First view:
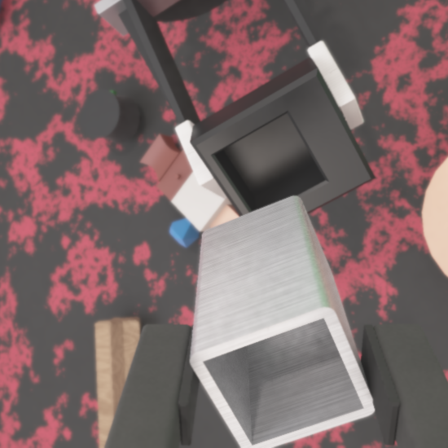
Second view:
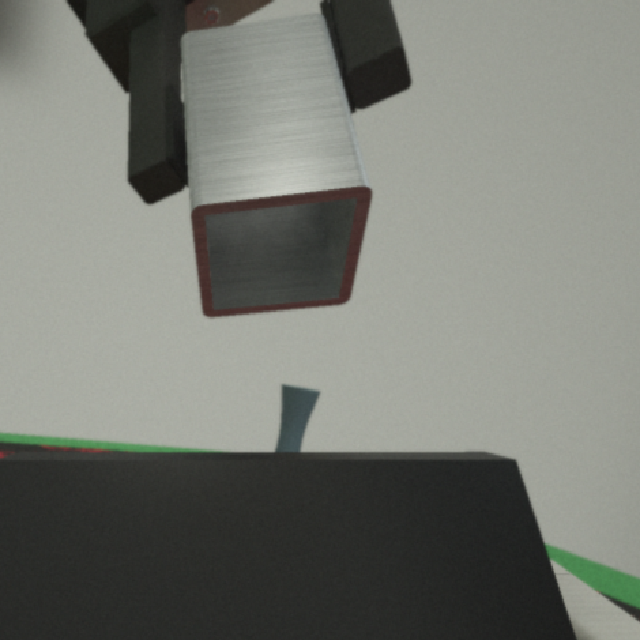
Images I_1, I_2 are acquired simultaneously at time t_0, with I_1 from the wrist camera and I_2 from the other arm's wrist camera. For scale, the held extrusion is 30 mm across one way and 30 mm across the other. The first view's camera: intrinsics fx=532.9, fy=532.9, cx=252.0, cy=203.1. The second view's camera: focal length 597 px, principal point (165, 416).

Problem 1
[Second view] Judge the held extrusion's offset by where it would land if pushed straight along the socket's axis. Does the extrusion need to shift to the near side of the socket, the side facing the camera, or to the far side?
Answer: near
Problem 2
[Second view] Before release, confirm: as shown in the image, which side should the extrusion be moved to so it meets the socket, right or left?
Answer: Left
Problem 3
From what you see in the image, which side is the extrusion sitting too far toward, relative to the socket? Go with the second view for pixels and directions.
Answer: The right
